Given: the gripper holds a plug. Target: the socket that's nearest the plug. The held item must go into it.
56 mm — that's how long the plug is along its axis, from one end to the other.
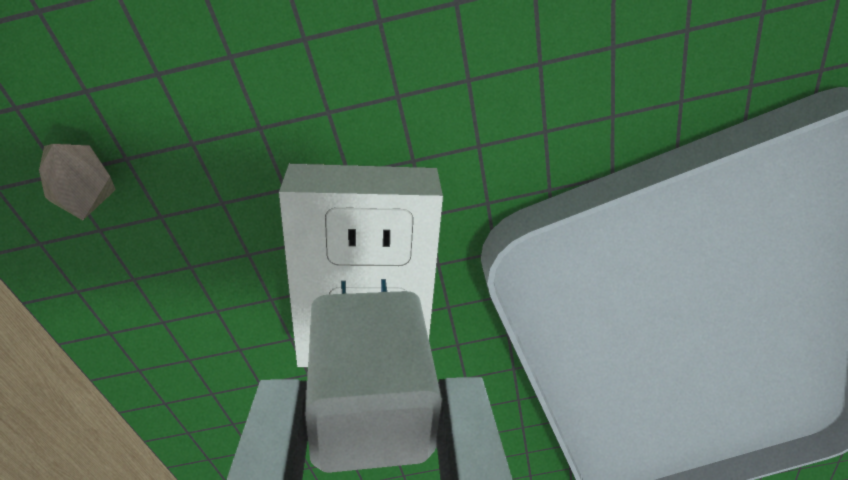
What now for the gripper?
Tilt the plug's back end 4° to the left, pivoting on its tip. Move the plug 1.4 mm to the right. Then guide it straight in.

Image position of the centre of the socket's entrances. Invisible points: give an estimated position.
[369, 238]

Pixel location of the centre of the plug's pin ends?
[363, 286]

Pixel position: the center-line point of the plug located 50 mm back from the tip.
[373, 417]

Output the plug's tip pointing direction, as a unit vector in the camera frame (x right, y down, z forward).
[-0.15, -0.56, 0.82]

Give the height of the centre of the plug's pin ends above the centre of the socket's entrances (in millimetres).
28.0 mm

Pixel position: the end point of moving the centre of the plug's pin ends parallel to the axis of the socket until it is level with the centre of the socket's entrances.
[365, 238]
